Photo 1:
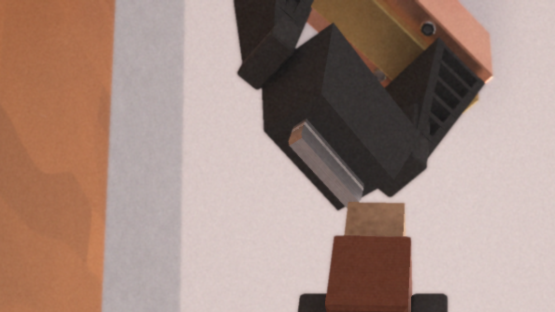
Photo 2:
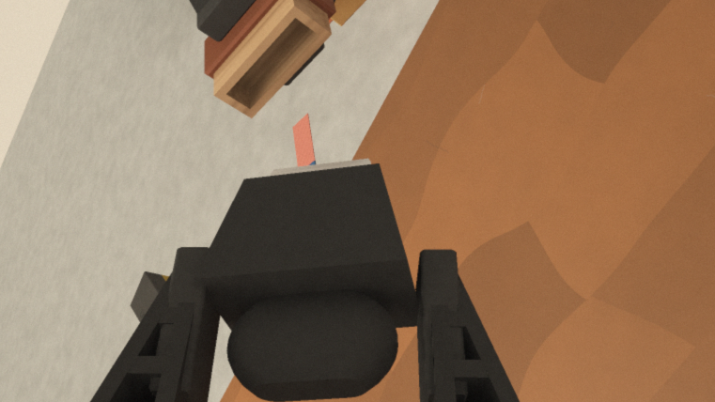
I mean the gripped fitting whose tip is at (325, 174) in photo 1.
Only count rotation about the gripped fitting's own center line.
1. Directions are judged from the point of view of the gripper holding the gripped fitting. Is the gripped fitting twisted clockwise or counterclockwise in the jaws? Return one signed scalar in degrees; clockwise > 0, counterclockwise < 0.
-11
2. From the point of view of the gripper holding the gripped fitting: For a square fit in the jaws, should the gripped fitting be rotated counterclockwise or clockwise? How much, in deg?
clockwise, 11 deg
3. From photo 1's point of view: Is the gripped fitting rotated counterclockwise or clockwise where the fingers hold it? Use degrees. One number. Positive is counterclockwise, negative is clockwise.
-11
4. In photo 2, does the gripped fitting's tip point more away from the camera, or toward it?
away
